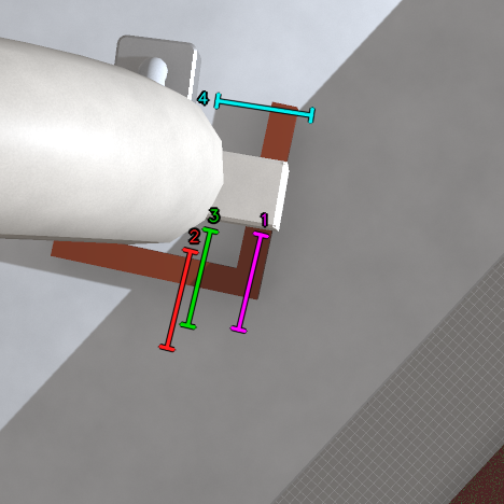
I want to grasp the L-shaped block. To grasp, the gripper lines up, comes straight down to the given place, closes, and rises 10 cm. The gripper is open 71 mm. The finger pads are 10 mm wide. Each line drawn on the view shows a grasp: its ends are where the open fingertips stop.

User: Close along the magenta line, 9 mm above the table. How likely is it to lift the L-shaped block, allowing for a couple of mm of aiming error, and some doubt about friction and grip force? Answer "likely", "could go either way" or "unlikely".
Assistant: unlikely
